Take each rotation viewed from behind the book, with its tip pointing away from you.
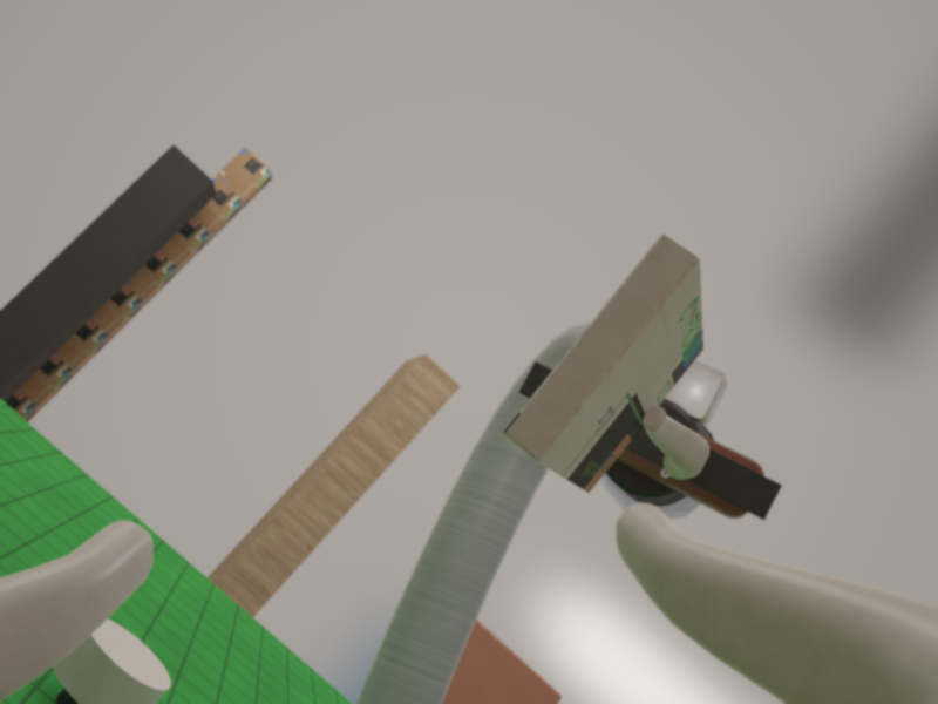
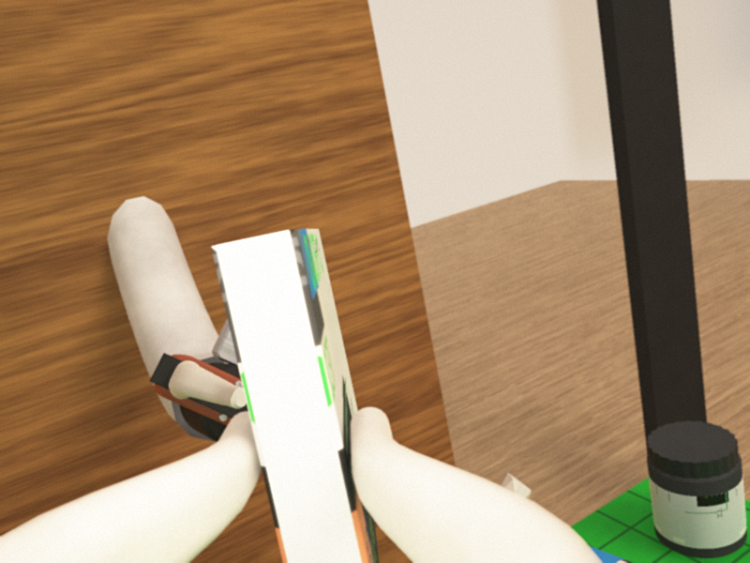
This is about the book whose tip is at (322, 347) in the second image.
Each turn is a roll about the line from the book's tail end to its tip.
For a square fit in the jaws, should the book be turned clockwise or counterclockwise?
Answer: Clockwise
